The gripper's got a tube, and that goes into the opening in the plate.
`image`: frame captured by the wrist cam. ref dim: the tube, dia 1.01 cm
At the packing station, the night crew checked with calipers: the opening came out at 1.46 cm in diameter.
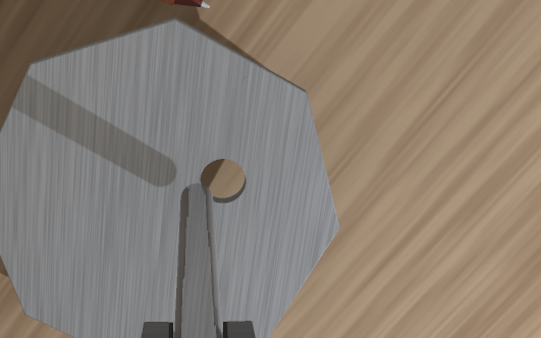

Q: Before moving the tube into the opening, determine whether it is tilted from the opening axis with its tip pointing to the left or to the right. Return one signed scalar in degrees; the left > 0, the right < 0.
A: 0
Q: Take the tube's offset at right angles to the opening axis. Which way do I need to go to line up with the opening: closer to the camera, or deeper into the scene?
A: Closer to the camera.
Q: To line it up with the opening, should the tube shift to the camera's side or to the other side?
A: the camera's side
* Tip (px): (196, 199)
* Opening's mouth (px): (223, 181)
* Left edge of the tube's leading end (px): (180, 199)
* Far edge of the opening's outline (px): (224, 203)
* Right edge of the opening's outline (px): (246, 180)
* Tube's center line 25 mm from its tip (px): (197, 226)
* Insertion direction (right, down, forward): [-0.01, -0.41, 0.91]
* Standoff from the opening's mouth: 7.4 mm
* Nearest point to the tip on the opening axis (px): (223, 188)
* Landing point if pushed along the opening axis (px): (196, 191)
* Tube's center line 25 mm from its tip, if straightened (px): (197, 226)
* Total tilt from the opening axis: 0°
